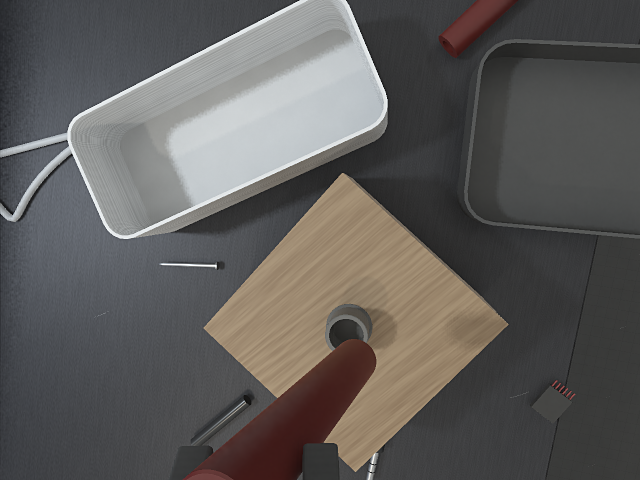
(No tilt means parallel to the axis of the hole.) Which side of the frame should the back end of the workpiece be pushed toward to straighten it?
Right
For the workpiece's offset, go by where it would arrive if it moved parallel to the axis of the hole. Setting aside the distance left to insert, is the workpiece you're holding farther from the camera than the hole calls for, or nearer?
Nearer
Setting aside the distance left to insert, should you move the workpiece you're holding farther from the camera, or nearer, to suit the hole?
Farther
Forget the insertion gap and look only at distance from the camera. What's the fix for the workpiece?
Move it away from the camera.
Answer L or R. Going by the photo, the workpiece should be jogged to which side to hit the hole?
L
